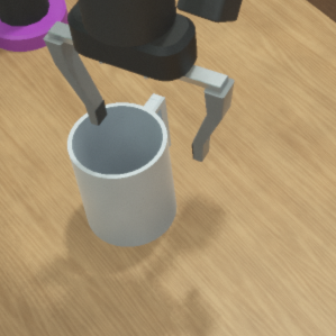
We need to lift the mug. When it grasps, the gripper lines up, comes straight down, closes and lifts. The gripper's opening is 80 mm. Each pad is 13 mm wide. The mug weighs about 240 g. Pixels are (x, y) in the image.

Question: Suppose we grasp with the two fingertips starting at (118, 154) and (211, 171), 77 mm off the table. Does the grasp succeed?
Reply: Yes.
